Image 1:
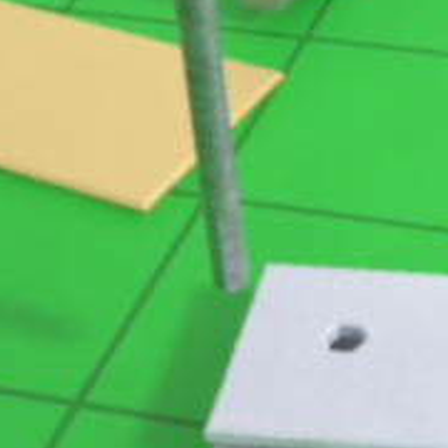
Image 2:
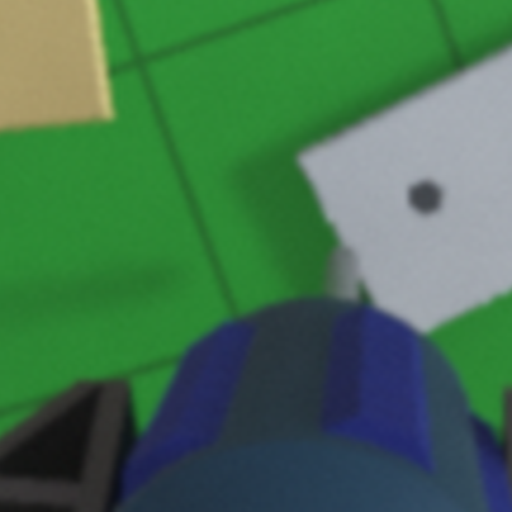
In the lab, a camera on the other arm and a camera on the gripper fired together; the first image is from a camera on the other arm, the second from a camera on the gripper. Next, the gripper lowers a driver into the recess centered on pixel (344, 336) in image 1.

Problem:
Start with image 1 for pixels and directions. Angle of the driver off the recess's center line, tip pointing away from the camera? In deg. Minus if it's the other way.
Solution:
1
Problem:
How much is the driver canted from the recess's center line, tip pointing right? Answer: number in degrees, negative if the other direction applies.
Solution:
-1
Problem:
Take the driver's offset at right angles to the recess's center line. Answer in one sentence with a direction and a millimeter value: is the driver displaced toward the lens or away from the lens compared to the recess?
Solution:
It is displaced 2 mm away from the lens.
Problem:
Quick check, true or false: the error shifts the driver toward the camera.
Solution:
False
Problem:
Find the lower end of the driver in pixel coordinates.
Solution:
(231, 282)
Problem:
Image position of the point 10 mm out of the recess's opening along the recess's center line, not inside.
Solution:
(336, 261)
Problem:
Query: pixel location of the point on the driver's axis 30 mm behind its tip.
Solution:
(198, 28)
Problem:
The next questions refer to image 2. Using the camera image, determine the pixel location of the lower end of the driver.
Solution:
(344, 258)
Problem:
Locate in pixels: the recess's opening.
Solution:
(425, 198)
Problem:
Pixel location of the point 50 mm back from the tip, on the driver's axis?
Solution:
(332, 351)
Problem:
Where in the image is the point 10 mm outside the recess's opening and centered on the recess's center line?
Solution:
(425, 210)
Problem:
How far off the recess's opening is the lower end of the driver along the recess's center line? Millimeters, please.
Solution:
7 mm
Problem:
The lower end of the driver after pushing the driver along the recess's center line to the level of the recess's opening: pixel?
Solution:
(347, 248)
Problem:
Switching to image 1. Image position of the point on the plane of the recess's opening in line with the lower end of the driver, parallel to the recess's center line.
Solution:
(239, 337)
